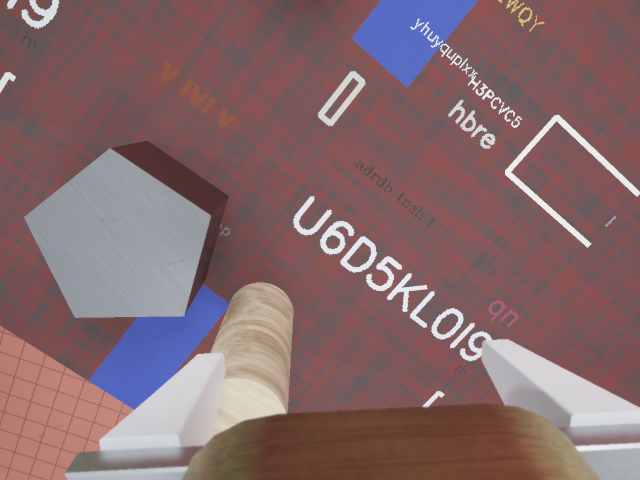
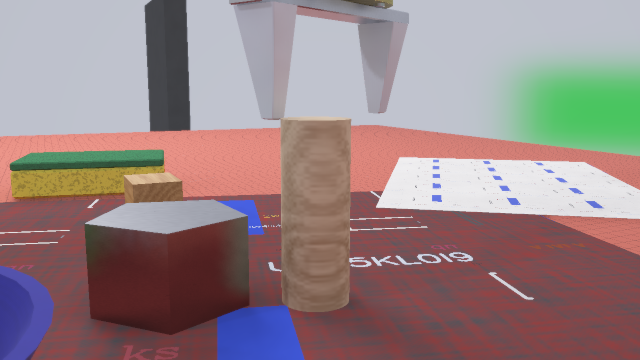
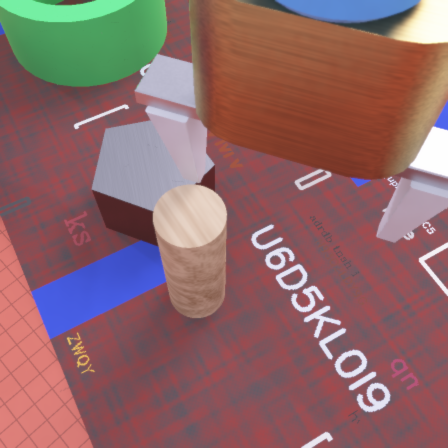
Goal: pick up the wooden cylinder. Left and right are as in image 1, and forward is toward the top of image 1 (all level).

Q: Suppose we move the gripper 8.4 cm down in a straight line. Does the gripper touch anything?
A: Yes
